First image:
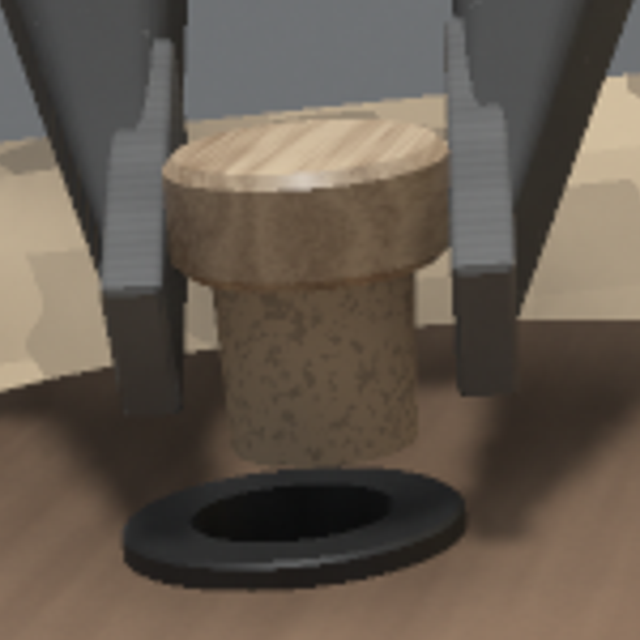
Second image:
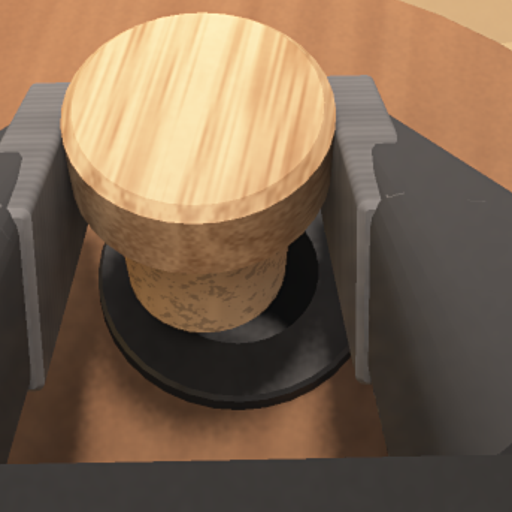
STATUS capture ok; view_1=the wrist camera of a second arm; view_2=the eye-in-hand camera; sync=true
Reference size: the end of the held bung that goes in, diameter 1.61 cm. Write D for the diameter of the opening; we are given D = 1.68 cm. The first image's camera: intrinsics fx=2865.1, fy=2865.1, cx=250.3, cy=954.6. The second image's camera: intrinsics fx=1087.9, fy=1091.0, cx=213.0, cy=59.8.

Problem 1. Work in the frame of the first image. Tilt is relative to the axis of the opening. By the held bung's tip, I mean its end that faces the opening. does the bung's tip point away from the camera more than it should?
yes
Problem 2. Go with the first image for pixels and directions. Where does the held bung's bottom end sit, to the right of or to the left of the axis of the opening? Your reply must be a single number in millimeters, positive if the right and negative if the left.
3.1
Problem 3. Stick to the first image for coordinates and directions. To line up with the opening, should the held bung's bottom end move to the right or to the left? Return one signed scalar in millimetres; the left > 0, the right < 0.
3.1
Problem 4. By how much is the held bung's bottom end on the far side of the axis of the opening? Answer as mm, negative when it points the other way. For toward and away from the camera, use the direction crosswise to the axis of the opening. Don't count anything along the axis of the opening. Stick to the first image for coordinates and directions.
2.2
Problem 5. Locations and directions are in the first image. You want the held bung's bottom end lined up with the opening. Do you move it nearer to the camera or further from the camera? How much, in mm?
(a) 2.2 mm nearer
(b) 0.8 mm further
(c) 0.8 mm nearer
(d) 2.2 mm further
a
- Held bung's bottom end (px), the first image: x=324, y=439
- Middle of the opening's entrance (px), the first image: x=292, y=512
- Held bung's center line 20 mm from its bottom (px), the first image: x=307, y=192
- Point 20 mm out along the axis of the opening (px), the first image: x=270, y=266
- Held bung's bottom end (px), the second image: x=206, y=261
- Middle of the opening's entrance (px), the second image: x=236, y=266
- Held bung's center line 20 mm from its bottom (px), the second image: x=199, y=129
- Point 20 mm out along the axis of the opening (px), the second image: x=237, y=150
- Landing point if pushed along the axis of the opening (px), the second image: x=207, y=288
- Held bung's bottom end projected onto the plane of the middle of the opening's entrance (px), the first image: x=329, y=501
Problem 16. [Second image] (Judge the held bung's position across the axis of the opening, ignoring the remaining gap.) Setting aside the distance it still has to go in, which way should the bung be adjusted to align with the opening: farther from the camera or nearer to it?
Farther
